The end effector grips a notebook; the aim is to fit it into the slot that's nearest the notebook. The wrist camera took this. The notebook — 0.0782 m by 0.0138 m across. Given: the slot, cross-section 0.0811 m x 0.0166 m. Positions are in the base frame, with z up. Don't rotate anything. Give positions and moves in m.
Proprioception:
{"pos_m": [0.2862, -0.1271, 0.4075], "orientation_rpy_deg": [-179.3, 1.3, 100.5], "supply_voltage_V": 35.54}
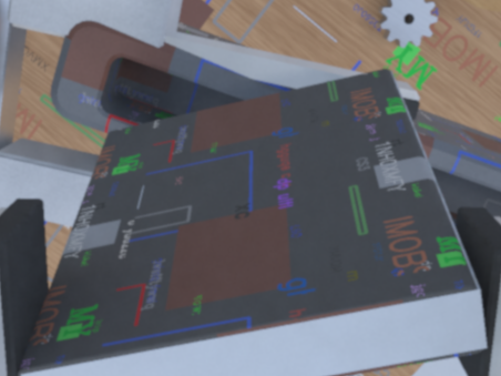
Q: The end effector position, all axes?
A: [0.2862, -0.1271, 0.4075]
